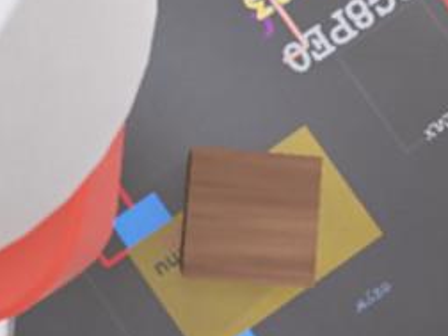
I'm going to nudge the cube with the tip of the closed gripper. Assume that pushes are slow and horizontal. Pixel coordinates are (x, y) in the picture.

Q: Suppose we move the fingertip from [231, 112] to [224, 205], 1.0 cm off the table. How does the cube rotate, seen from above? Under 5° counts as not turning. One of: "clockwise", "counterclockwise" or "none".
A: counterclockwise
